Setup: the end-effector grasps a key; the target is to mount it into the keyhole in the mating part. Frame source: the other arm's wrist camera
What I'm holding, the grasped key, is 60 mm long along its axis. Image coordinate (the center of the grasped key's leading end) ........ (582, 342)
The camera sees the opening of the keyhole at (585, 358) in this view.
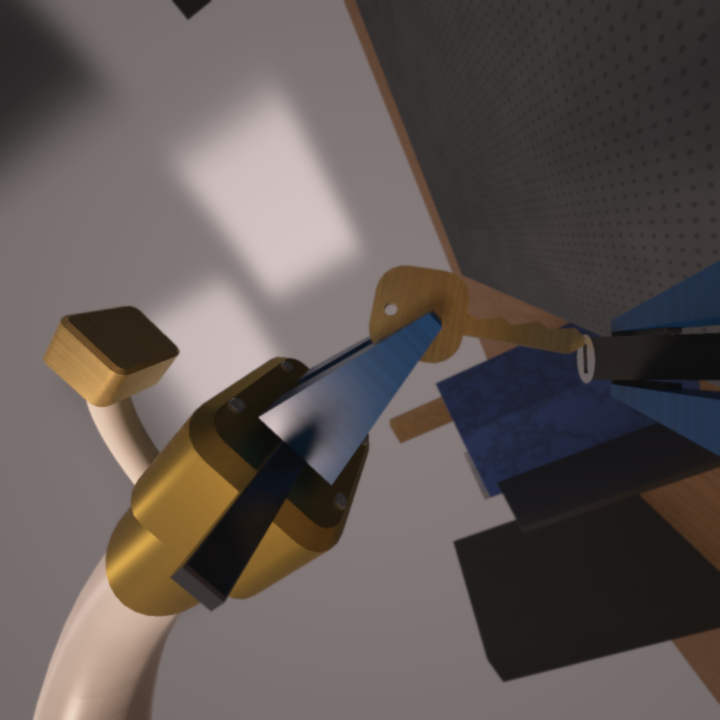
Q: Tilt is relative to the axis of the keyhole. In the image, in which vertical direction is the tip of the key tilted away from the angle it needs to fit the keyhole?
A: Down

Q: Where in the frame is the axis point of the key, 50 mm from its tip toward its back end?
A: (404, 312)

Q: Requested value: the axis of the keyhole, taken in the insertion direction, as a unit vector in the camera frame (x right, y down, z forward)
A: [0.94, -0.02, -0.34]

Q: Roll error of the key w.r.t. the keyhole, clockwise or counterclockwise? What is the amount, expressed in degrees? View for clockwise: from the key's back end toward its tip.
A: counterclockwise, 1.8 deg

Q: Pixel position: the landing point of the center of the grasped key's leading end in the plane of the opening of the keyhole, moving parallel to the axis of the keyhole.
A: (584, 342)

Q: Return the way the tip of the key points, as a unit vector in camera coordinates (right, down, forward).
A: [0.97, 0.19, -0.15]

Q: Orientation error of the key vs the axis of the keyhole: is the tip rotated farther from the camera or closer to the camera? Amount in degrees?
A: farther, 11.1 deg

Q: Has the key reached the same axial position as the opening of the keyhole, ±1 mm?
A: yes

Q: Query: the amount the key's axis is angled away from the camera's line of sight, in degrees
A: 63.6 deg

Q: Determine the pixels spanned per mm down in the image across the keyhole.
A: 3.6

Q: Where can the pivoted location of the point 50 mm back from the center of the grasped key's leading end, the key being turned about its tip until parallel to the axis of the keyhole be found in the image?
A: (405, 347)

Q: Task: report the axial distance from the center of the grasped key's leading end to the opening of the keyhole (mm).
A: 0.6 mm

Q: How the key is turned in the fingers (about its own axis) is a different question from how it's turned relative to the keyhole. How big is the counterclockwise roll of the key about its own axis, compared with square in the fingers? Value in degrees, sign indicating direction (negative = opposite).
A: 23.1
